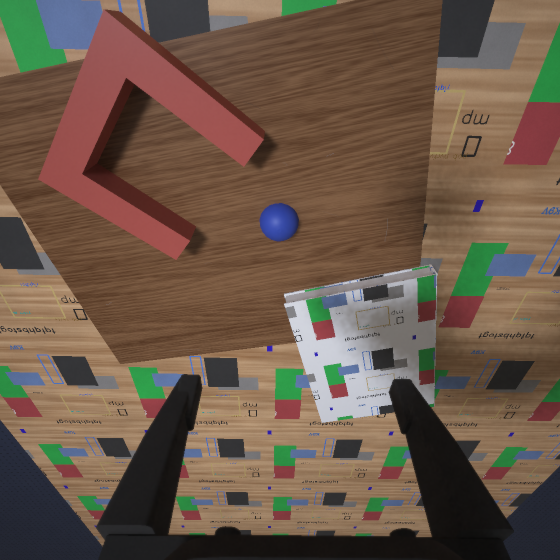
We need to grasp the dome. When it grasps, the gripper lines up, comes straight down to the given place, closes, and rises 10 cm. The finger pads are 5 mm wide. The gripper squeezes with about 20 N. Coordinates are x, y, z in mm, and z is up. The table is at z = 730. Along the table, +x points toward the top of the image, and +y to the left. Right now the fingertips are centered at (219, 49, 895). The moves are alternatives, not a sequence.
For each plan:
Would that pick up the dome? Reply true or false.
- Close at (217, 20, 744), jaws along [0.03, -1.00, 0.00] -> false
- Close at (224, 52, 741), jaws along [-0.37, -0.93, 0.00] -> false
